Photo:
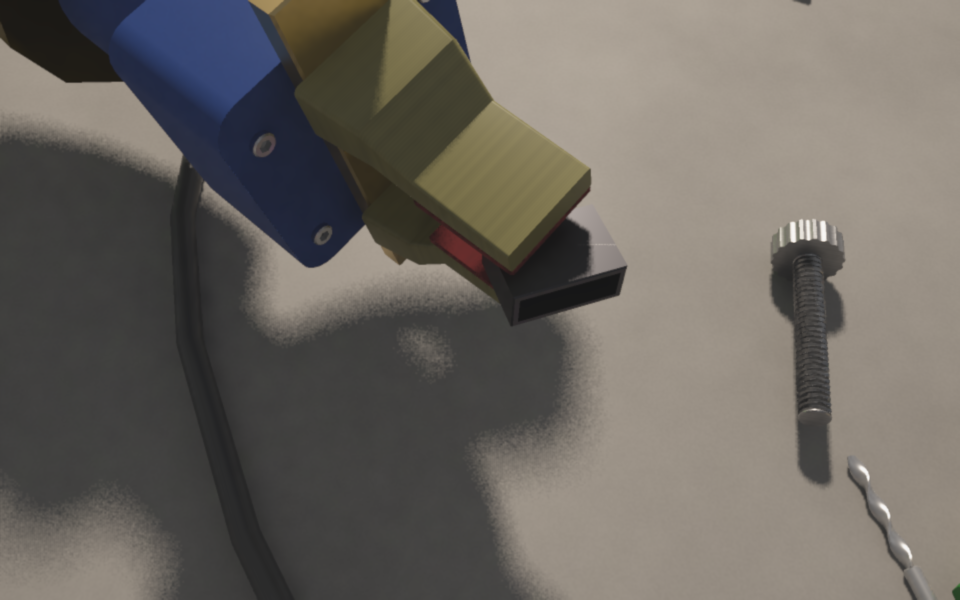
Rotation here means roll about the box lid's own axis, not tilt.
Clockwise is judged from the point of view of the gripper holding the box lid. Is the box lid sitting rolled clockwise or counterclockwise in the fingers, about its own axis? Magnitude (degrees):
Counterclockwise, 13°
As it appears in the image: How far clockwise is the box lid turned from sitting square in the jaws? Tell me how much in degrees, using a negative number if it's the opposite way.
+13
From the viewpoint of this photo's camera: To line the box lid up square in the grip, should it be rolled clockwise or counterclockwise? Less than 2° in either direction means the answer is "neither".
Counterclockwise
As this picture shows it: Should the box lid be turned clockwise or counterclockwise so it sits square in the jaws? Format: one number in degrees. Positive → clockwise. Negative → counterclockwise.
-13
